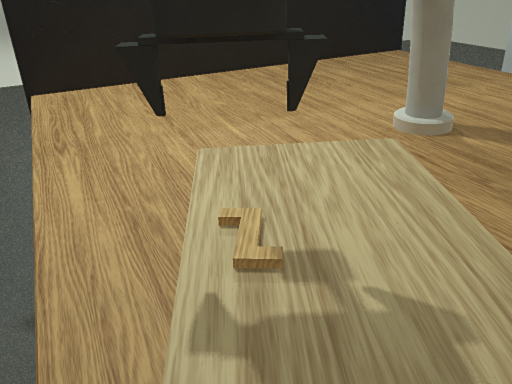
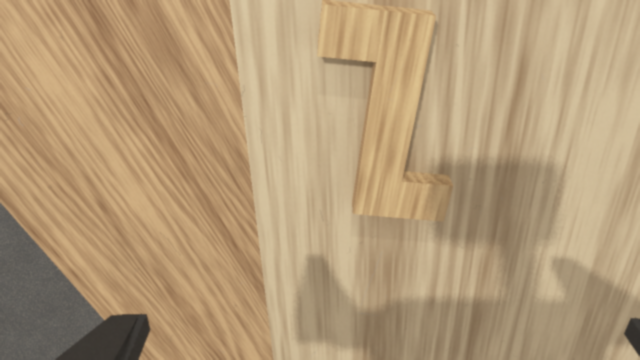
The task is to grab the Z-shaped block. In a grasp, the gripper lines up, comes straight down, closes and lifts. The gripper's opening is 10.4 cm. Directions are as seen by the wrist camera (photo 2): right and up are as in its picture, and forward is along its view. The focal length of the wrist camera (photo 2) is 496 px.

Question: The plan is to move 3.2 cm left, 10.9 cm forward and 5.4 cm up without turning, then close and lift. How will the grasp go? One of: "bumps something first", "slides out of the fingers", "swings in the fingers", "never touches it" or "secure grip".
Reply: bumps something first

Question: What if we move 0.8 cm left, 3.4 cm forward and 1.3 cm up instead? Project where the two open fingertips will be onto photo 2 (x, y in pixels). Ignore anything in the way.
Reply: (162, 241) and (525, 244)

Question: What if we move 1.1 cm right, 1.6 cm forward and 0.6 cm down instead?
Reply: (216, 325) and (631, 329)

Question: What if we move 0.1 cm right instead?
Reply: (155, 320) and (632, 324)
